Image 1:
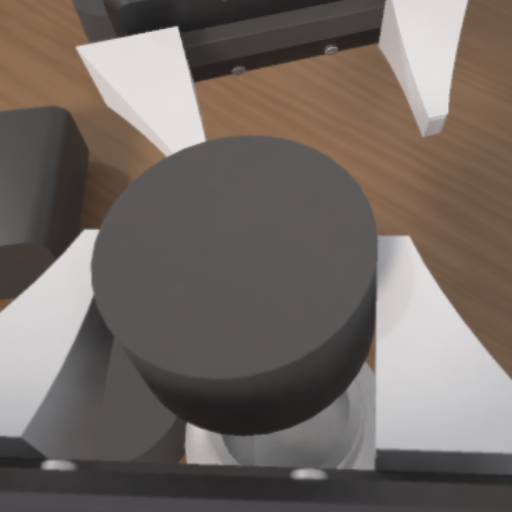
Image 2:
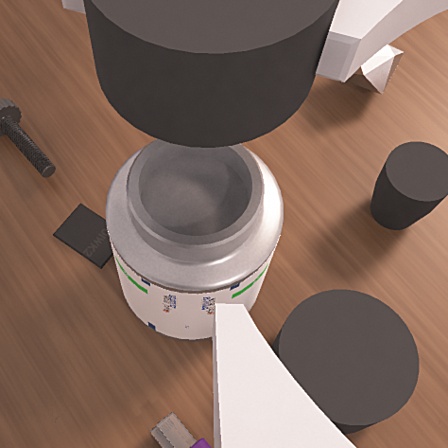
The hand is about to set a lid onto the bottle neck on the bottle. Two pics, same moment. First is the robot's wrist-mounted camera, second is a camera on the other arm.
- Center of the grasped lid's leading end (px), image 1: (255, 314)
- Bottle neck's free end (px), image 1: (284, 409)
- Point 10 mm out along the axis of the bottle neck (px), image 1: (280, 396)
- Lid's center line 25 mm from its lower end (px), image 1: (238, 253)
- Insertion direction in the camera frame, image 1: [0.02, 0.62, 0.79]
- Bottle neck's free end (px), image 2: (195, 184)
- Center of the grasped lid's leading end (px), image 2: (205, 55)
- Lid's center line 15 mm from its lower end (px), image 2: (208, 5)
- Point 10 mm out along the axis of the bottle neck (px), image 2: (196, 168)
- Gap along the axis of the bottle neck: 60 mm
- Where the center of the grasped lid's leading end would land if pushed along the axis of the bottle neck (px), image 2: (197, 184)
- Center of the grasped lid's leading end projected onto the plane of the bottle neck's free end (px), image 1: (281, 410)
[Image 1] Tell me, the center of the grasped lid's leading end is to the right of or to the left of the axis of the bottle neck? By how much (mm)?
Left, 1 mm
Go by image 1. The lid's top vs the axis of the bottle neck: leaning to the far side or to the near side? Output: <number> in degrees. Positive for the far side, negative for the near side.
0.0
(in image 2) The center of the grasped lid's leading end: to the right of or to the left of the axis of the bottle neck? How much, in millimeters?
Right, 1 mm
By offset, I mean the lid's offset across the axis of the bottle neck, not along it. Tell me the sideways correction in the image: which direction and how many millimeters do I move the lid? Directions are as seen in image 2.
Left, 1 mm
